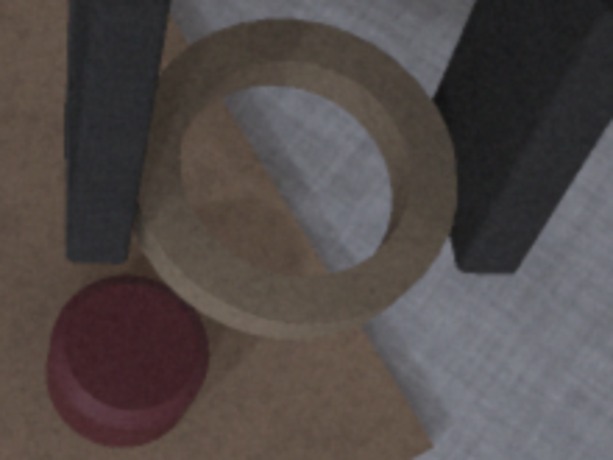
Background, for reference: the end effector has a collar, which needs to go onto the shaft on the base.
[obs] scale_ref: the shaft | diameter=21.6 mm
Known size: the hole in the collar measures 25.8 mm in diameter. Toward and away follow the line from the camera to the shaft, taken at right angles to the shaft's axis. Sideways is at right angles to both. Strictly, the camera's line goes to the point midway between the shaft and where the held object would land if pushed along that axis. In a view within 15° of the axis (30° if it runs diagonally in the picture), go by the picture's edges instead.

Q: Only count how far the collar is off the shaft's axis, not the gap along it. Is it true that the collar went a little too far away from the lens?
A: Yes

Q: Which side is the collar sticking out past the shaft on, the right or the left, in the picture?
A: right

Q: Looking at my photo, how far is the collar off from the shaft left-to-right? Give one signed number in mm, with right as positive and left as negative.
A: +8.2 mm

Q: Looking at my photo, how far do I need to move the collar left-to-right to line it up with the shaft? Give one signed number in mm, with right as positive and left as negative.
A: -8.2 mm
